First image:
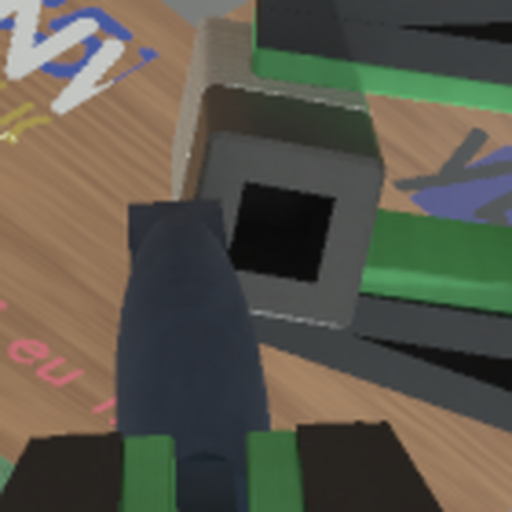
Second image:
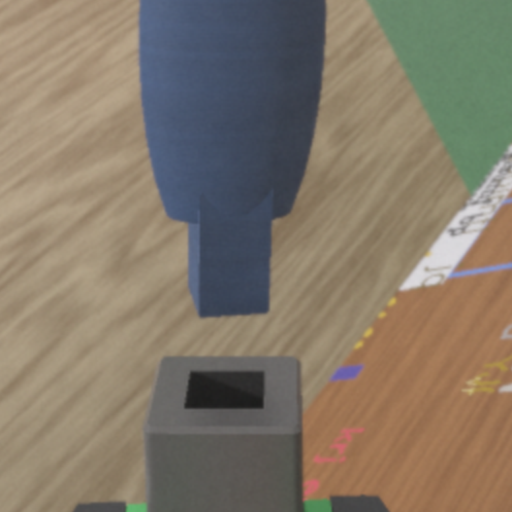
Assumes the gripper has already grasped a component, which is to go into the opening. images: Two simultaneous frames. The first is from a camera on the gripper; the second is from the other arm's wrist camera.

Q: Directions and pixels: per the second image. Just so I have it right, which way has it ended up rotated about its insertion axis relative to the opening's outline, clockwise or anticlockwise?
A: Anticlockwise

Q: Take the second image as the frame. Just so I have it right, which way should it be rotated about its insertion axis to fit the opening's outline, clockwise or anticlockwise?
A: Clockwise

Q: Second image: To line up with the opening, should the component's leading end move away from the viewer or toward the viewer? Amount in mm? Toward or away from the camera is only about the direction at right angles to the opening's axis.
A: 7.1 mm toward

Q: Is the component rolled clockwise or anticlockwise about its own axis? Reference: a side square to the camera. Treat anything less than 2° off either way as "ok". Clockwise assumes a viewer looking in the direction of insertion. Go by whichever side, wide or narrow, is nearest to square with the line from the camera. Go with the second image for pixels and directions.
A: anticlockwise

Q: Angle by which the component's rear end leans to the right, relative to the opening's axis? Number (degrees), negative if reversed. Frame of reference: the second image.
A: +3

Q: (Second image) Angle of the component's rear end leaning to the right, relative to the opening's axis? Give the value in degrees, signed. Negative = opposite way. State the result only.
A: +3
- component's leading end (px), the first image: (175, 243)
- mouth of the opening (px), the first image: (280, 232)
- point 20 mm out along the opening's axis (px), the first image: (302, 382)
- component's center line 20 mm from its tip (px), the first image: (189, 387)
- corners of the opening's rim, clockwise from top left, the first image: (244, 181), (336, 197), (316, 284), (225, 268)
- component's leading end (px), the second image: (227, 301)
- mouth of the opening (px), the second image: (225, 388)
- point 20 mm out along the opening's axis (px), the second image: (218, 146)
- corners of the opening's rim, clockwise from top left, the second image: (190, 370), (265, 370), (263, 408), (183, 408)
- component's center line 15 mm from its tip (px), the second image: (231, 130)
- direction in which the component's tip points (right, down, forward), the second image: [-0.02, 0.96, 0.27]
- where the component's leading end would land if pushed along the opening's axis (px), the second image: (228, 348)
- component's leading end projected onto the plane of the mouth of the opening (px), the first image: (174, 215)

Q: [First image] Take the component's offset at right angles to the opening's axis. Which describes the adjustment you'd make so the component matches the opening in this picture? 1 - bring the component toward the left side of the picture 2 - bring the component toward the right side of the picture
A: 2
